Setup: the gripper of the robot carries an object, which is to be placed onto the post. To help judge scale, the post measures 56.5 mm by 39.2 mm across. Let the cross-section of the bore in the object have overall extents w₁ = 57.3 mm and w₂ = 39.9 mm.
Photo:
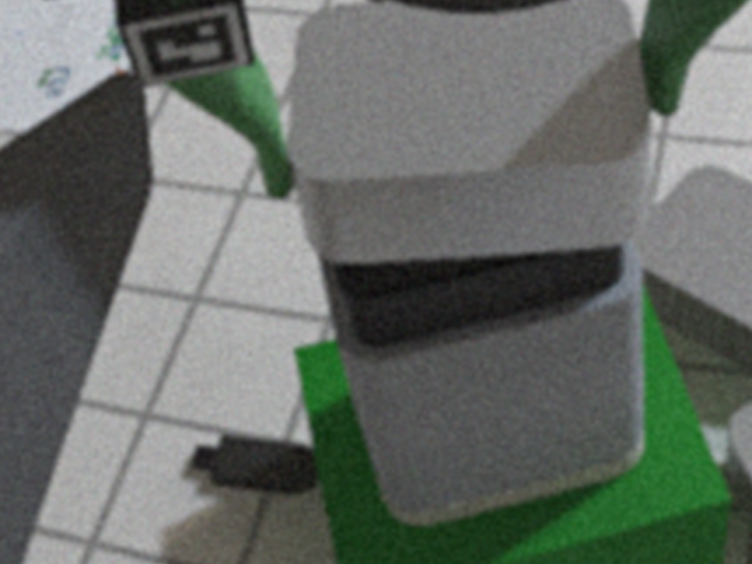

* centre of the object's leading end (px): (473, 163)
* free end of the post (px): (464, 197)
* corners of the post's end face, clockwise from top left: (310, 160), (573, 97), (630, 234), (342, 306)
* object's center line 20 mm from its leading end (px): (467, 87)
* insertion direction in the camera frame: [0.10, 0.76, 0.64]
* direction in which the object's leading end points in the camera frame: [0.05, 0.77, 0.64]
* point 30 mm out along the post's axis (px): (447, 91)
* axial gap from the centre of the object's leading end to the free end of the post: 17 mm
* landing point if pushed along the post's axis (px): (481, 221)
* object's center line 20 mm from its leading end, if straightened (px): (462, 88)

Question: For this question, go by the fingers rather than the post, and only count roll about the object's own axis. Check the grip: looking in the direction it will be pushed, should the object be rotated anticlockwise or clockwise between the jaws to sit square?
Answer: It should be rotated anticlockwise between the jaws.

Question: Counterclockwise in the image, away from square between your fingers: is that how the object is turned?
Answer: No

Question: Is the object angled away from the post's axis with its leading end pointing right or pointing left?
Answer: left

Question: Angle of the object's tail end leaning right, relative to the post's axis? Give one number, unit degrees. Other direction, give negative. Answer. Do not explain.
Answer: 2.5

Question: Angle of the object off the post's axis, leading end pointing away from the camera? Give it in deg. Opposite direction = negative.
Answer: -0.3

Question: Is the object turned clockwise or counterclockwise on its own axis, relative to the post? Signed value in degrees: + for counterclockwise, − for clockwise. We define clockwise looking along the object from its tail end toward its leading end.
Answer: -11.3

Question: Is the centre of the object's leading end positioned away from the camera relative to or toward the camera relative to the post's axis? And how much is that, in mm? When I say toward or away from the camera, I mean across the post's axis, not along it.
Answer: toward, 7 mm

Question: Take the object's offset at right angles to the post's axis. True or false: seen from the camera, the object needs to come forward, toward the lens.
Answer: False

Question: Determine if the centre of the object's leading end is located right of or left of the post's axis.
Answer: right

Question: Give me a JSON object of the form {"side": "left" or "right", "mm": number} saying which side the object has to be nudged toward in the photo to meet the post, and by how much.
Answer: {"side": "left", "mm": 3}
